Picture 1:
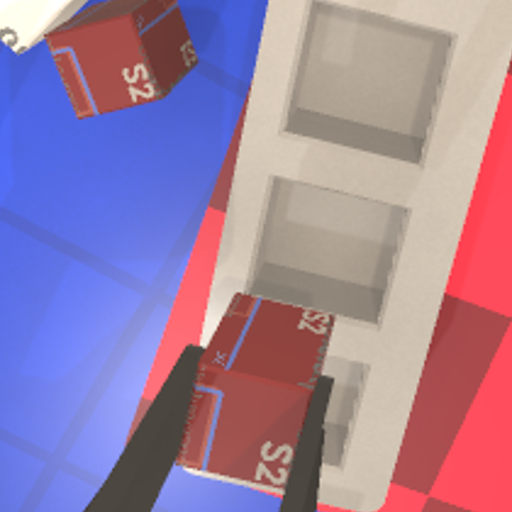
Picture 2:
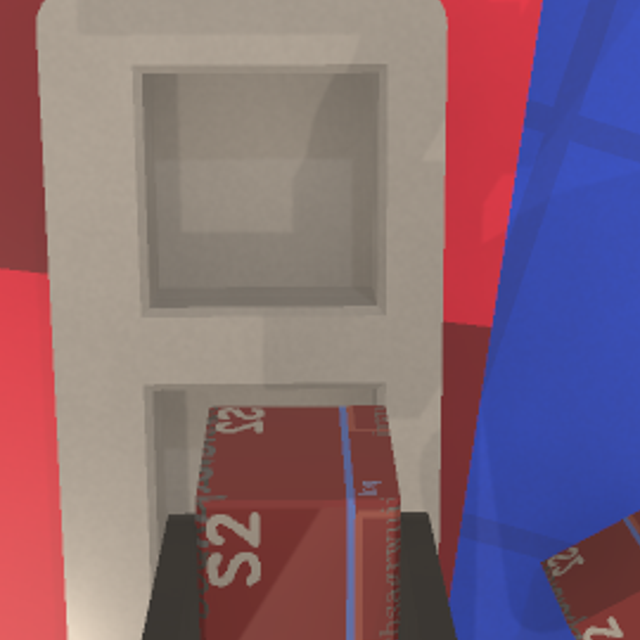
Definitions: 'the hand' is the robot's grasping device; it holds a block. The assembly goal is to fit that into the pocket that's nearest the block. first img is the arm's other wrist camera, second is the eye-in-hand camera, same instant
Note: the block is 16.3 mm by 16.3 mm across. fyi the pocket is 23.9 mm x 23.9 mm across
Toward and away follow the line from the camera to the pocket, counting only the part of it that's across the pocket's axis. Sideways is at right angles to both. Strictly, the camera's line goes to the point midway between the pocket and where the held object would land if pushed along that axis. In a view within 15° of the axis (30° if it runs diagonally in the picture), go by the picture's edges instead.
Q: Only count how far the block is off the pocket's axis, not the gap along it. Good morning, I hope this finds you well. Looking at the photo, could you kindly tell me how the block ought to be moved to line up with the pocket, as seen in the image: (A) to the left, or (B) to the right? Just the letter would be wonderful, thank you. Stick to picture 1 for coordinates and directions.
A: B

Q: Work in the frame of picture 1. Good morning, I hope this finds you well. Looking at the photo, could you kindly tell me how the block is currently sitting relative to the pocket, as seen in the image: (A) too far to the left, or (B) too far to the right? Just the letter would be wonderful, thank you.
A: A

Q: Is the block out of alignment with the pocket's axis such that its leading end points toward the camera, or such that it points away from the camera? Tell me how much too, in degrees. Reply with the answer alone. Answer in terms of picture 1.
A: away, 5.3°

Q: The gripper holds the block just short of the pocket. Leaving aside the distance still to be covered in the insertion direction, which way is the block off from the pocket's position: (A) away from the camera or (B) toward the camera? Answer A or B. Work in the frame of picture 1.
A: A

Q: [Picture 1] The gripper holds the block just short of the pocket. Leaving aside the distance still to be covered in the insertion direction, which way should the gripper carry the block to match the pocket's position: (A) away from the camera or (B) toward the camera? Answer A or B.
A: B
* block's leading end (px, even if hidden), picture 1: (276, 347)
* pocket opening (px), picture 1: (326, 254)
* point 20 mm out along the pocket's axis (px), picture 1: (305, 316)
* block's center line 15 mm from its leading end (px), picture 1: (256, 398)
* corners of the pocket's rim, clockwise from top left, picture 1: (273, 179), (406, 212), (376, 326), (248, 296)
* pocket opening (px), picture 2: (266, 499)
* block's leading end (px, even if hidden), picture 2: (298, 485)
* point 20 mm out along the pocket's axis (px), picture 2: (263, 563)
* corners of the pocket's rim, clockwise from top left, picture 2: (151, 392), (377, 390), (376, 601), (159, 603)
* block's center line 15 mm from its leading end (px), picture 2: (298, 553)
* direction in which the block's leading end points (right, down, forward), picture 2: [-0.02, -0.35, 0.94]
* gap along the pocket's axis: 19.2 mm
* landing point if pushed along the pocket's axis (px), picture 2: (297, 432)
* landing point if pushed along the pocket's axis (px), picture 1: (298, 286)
